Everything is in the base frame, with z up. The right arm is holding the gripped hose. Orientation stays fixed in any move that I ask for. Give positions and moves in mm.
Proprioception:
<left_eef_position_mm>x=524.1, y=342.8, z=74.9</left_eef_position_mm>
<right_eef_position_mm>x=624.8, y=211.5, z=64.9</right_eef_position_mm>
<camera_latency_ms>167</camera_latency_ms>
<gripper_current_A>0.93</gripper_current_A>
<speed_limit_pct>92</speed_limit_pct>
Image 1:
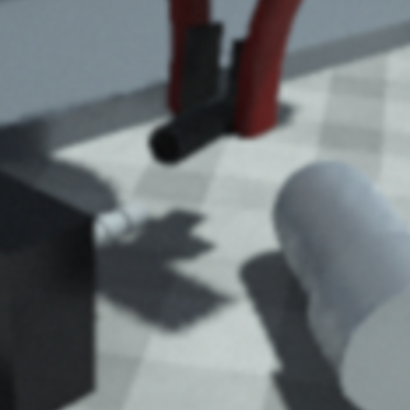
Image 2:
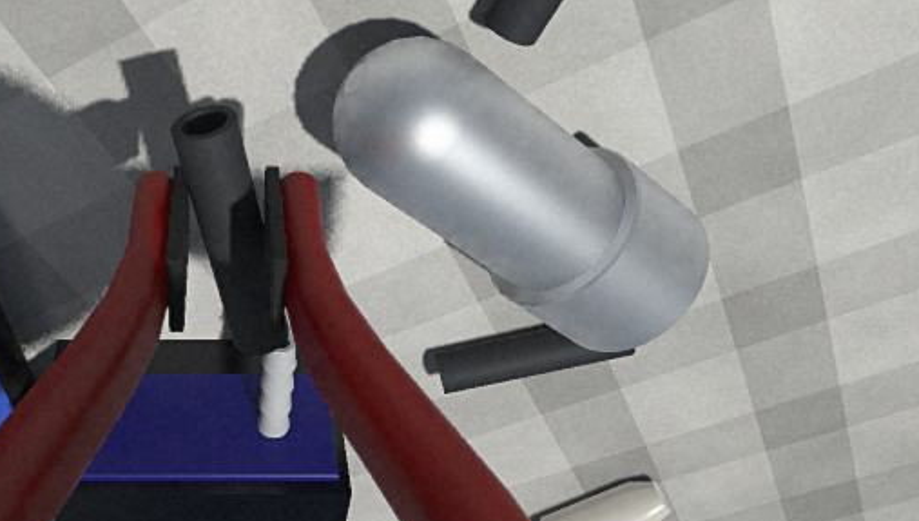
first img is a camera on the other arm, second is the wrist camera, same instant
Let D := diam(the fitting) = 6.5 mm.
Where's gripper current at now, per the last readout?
0.93 A
